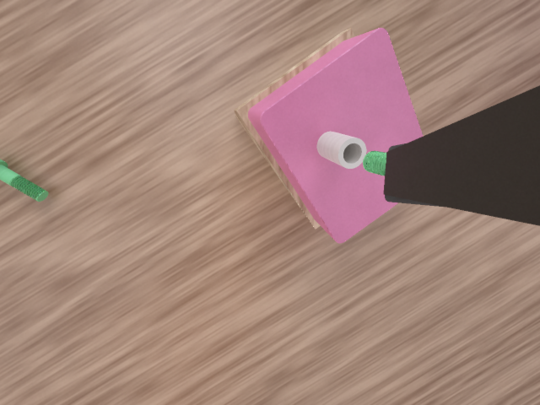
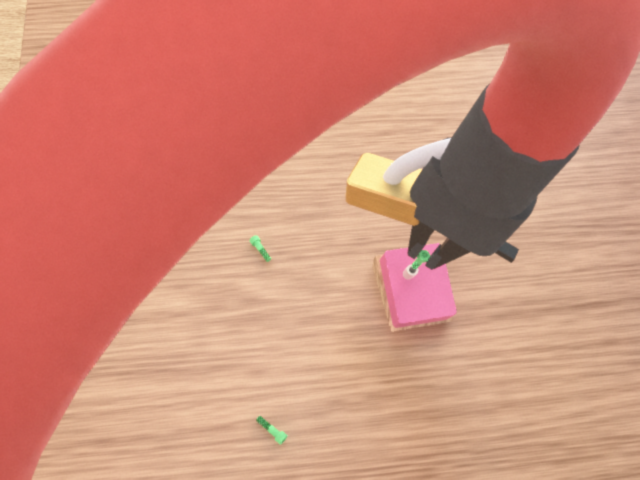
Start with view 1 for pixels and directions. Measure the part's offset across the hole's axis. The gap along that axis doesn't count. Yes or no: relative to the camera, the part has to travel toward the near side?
No
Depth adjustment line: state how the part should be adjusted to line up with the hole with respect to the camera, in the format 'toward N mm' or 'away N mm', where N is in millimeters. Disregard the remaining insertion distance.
away 0.9 mm
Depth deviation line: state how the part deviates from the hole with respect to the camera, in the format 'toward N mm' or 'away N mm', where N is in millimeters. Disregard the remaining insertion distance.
toward 0.9 mm
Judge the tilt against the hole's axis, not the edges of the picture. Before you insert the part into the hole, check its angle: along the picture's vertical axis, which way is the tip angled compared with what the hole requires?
Down
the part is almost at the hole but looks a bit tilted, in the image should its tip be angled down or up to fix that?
its tip should be angled up.
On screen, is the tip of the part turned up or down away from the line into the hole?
down
